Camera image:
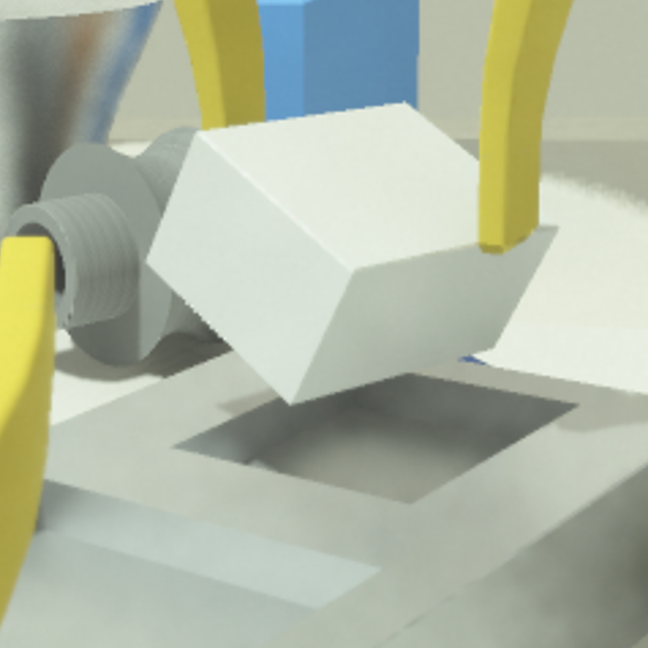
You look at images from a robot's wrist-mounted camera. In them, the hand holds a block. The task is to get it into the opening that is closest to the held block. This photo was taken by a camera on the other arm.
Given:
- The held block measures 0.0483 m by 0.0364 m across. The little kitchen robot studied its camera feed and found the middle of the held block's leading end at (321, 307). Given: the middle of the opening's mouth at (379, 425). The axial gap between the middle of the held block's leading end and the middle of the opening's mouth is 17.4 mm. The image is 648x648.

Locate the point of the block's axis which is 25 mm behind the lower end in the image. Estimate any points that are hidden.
(380, 181)
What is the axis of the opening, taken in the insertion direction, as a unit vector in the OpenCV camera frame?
[0.04, 0.96, 0.29]
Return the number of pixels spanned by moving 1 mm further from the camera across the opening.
2.0
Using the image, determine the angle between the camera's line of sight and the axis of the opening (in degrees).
71°
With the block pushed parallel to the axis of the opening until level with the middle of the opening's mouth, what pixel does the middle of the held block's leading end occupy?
(320, 409)
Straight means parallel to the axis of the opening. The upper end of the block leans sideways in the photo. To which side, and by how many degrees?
Right, 21°
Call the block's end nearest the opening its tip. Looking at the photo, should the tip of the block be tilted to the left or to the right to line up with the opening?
To the right.
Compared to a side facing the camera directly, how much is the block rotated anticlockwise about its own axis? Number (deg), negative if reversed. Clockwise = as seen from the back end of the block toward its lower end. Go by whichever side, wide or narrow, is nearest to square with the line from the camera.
-33
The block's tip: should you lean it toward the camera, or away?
toward
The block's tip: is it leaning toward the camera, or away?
away
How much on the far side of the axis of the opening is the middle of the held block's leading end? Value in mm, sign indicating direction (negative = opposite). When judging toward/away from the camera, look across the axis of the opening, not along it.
+8
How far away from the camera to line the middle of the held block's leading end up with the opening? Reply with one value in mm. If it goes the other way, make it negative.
-8
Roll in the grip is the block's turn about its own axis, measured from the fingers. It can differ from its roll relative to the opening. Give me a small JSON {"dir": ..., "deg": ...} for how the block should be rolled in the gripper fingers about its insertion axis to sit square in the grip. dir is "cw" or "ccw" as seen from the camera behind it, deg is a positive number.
{"dir": "ccw", "deg": 18}
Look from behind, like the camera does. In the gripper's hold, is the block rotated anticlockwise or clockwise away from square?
It's rotated clockwise by 18 degrees.
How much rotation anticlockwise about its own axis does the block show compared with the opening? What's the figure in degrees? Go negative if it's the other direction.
-11
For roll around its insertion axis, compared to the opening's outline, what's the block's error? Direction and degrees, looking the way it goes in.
Clockwise 11°
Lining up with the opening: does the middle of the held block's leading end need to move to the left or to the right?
Right
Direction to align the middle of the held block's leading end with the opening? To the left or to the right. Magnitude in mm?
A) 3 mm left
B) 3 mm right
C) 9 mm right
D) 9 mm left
C
